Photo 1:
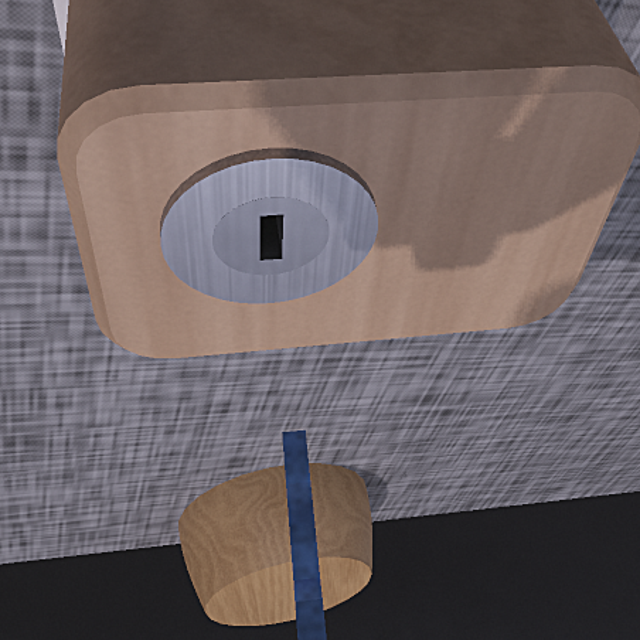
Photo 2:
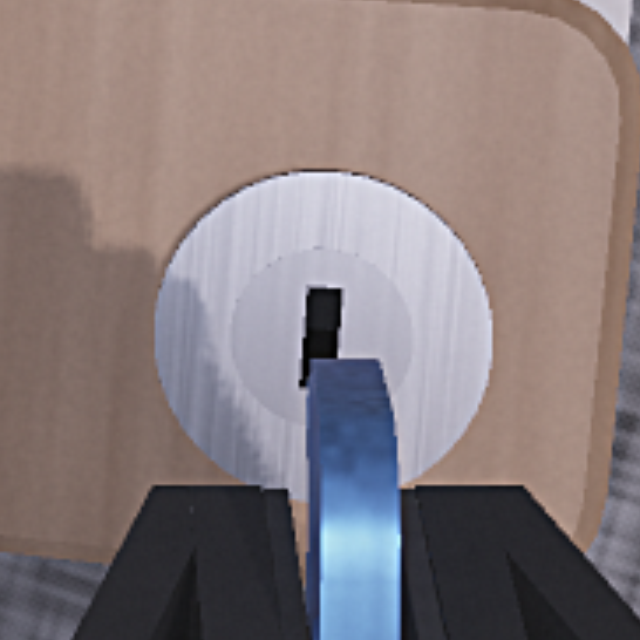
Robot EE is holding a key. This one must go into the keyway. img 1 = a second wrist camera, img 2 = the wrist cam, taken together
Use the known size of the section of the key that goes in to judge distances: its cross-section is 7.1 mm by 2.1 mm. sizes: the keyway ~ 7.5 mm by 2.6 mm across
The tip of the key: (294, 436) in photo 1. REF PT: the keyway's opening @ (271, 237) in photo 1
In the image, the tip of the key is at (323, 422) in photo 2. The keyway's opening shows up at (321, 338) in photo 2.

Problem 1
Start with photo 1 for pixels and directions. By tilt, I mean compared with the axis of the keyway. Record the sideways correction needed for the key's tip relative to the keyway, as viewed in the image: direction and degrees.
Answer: Left, 2°

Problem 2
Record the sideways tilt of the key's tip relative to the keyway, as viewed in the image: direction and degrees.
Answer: Right, 2°

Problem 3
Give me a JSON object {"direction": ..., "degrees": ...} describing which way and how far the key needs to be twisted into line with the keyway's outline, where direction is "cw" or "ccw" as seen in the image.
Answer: {"direction": "cw", "degrees": 4}

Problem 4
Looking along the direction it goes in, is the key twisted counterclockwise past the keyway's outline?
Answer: Yes.

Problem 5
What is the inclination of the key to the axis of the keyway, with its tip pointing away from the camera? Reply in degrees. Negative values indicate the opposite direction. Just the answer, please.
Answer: +1

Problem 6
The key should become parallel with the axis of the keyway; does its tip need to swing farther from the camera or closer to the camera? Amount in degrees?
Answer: 1° closer

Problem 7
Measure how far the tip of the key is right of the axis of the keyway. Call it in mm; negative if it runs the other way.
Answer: 0
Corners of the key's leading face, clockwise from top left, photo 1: (282, 432), (305, 429), (306, 441), (283, 443)
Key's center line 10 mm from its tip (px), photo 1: (303, 542)
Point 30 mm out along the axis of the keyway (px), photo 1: (306, 491)
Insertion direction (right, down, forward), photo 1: [-0.15, -0.75, 0.65]
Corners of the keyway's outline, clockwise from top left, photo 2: (307, 285), (343, 288), (334, 391), (299, 387)
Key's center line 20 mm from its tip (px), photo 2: (336, 519)
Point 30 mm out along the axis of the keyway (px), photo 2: (315, 436)
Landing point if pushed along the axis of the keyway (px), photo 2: (327, 343)
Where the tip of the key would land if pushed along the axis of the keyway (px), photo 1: (267, 236)
